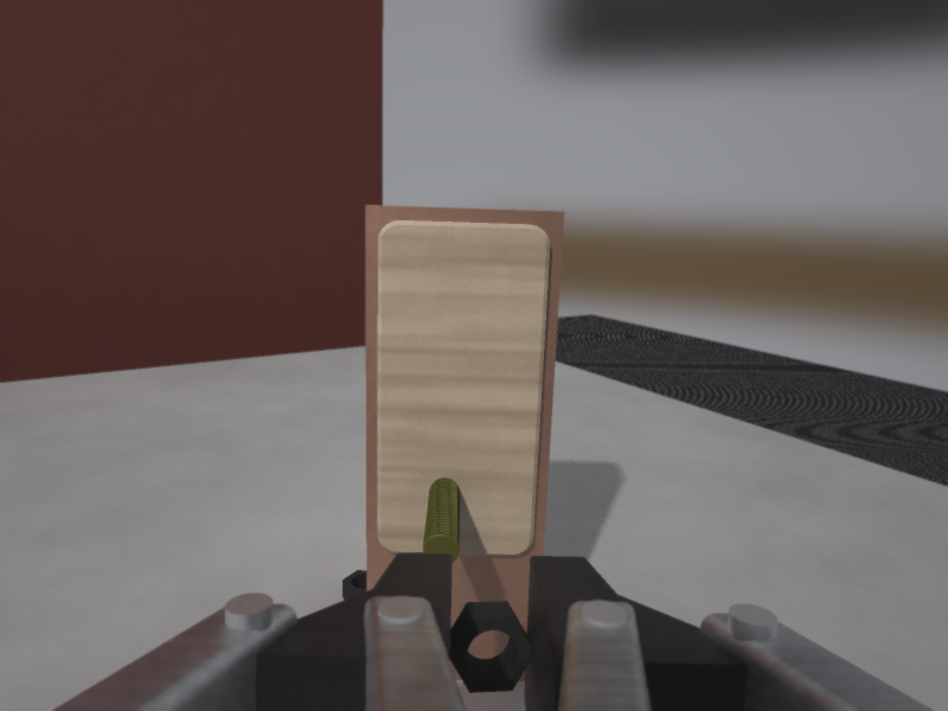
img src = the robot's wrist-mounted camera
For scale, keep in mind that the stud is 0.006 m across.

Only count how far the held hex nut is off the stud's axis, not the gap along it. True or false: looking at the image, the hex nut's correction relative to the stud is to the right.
False
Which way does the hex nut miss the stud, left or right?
right
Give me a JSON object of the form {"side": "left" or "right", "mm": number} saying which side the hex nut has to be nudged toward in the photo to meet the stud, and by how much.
{"side": "left", "mm": 7}
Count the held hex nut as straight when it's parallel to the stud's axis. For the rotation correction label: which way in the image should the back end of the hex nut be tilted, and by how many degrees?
Left, 6°
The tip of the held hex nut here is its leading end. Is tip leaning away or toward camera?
away
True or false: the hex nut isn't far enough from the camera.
False
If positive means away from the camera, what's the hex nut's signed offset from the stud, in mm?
+2 mm
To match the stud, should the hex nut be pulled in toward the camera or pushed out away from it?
Pulled in
